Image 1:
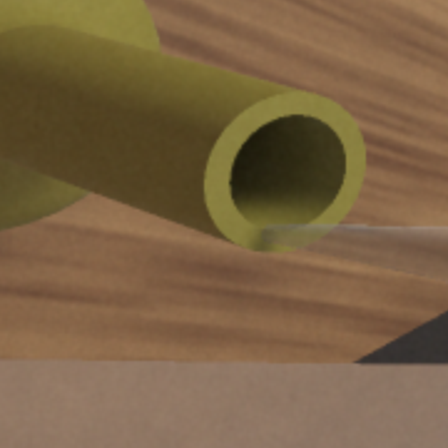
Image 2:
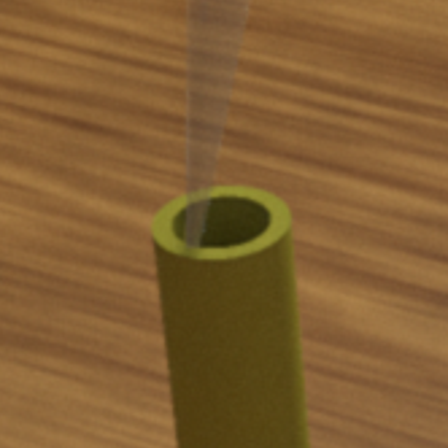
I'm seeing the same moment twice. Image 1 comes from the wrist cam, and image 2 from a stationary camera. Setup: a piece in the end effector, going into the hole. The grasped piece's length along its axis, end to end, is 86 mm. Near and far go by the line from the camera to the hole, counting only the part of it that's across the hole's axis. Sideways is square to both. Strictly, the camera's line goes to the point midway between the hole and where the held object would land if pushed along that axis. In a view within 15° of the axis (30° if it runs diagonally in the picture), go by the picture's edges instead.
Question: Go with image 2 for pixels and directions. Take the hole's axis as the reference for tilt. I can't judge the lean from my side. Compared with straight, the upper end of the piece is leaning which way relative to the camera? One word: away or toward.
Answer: away
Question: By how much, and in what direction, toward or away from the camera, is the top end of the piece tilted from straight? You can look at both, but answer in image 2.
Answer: 4° away from the camera
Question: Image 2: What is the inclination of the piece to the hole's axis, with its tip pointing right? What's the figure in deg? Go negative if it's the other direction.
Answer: -11
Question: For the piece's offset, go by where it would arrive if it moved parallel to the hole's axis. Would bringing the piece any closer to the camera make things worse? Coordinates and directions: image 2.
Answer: Yes
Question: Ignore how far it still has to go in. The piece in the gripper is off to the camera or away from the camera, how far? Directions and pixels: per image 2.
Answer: To the camera, 6 mm.
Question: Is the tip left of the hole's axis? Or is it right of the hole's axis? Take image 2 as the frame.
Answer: Left
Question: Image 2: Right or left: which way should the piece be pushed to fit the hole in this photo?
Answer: It should be pushed to the right.
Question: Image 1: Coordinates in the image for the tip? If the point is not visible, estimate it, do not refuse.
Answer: (269, 233)
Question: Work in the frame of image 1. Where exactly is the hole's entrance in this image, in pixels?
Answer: (290, 173)
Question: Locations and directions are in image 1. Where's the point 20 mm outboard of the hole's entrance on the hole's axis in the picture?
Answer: (411, 210)
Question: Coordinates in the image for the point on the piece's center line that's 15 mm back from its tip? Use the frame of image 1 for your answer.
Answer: (376, 245)
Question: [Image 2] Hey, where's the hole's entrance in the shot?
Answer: (221, 221)
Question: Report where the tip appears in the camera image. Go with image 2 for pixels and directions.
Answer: (192, 245)
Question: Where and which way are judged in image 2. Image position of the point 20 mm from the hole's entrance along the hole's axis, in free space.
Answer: (209, 96)
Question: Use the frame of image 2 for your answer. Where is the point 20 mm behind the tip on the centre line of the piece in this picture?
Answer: (206, 113)
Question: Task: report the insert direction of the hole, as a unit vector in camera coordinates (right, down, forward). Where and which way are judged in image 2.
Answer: [0.01, 0.86, 0.51]
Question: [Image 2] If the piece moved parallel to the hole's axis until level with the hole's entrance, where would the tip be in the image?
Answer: (192, 247)
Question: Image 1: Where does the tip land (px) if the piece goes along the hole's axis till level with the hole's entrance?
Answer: (267, 232)
